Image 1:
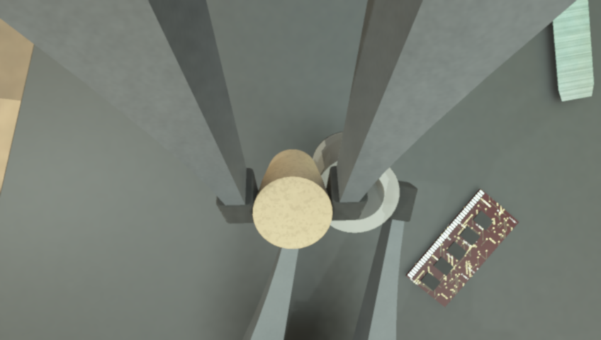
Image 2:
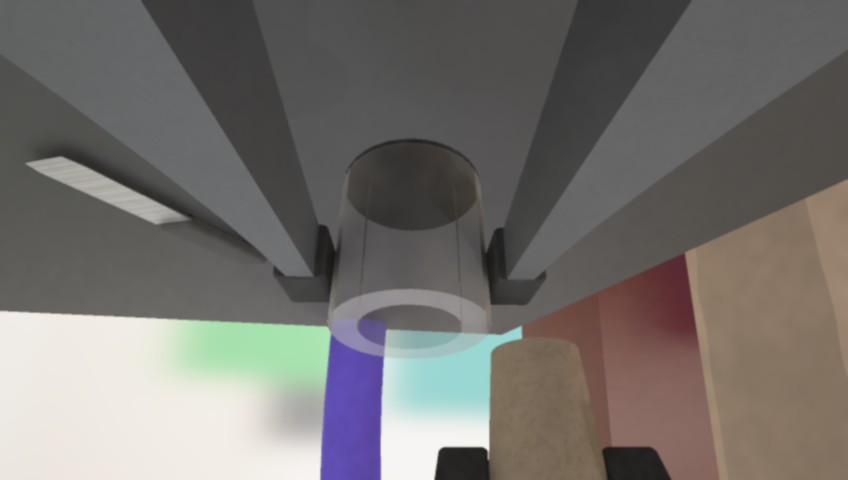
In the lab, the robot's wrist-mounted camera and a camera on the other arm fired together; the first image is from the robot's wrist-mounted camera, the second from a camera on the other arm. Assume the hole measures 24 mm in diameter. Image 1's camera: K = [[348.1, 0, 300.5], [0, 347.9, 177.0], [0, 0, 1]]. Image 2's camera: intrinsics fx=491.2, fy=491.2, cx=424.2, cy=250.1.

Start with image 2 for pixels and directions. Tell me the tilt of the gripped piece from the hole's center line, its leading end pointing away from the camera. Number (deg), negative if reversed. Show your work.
If it were straight, the gripped piece would be seen about 69° from end-on
It's seen about 71° from end-on
Its back end leans 71 - 69 = 2° further from the camera, so its leading end points nearer to the camera
So: -2
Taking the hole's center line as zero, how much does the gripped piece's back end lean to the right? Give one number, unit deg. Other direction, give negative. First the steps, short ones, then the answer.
Leading end at (533, 353)
20 mm back along its center line: (543, 441)
If it were straight, that would be at (545, 441)
The difference has a component of 2.1 px to the left
At about 4.69 px/mm, that's 2.1 / 4.69 = 0.4 mm
Its back end leans asin(0.4 / 20) = 1° that way, so its leading end points to the right
So: -1
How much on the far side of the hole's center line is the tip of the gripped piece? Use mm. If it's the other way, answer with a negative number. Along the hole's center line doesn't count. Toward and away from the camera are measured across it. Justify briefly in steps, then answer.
Image 2: leading end at (533, 353), hole at (409, 328)
Image 1: leading end at (292, 173), hole at (357, 195)
Let g be the gap along the axis, d the offset away from image 2's camera, and s the offset to the right in image 2
s ≈ 28.4 mm
In image 2 it looks 5.4 mm out along the axis: 0.91 g + 0.41 d - 0.06 s = 5.4
In image 1 it looks -17.7 mm out along the axis: 0.44 g - 0.83 d - 0.34 s = -17.7
Solving: g = 2.8 mm, d = 11.2 mm
So: +11.2
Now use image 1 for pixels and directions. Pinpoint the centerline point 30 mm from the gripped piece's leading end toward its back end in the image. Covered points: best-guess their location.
(292, 201)
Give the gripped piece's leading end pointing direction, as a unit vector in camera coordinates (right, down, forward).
[-0.02, -0.34, 0.94]
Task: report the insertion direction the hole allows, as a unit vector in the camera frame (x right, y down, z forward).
[0.00, -0.37, 0.93]
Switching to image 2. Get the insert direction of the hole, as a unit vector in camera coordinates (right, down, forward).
[0.00, -0.83, 0.55]
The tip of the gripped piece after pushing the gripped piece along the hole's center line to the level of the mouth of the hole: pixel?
(532, 342)
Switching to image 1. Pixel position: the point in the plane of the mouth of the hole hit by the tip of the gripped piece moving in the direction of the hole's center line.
(292, 170)
